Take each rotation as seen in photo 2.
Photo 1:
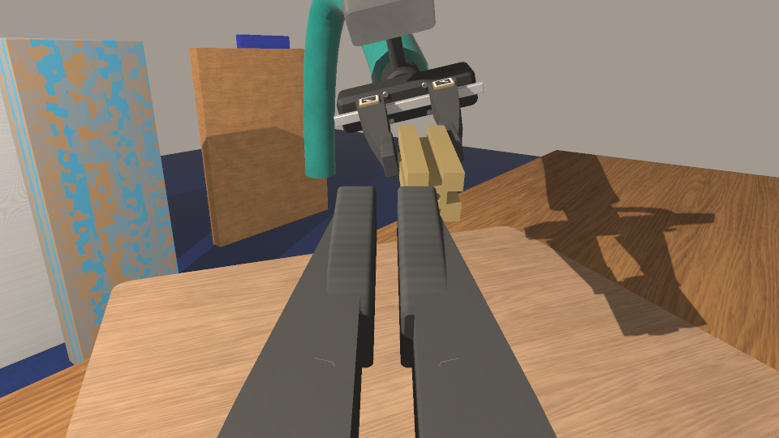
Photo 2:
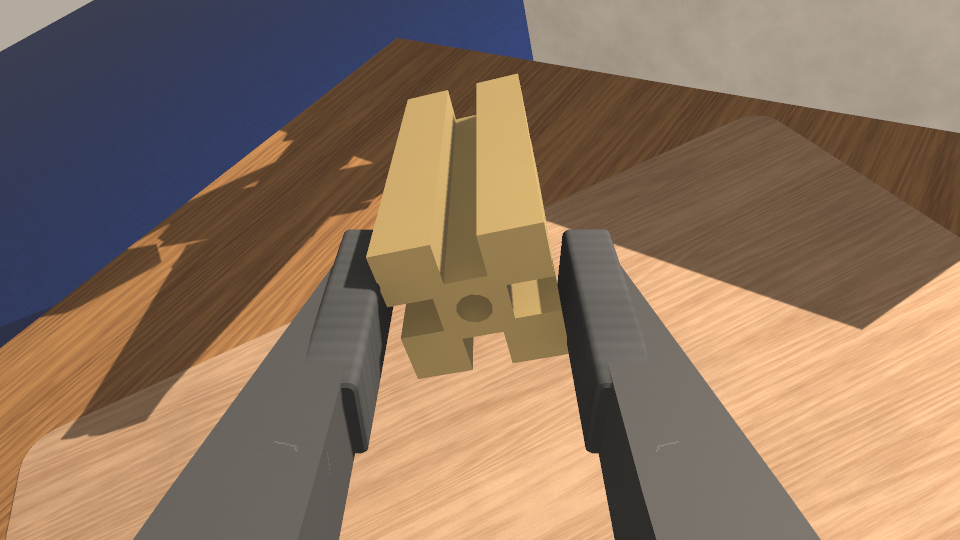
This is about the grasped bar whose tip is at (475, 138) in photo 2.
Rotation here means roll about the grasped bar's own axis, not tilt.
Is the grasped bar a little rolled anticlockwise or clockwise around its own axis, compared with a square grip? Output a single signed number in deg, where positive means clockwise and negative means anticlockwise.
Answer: -13
